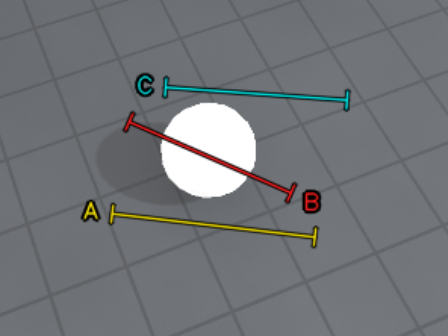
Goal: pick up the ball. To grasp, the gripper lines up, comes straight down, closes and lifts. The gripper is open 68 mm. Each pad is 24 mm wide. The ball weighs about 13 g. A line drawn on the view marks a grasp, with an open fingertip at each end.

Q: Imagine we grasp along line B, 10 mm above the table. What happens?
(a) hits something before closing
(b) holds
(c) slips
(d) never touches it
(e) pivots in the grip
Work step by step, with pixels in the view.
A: Open fingertips: (129, 121) and (291, 192)
Way in: clear.
The fingers overlap it by 25 mm from their tips.
Width at the pads: 34 mm
Once gripped, the pads press on it head-on.
Weight: about 13 g
Center of mass: (208, 150), 2 mm horizontally from the middle of where it's gripped
The pads can hold that.
Answer: b
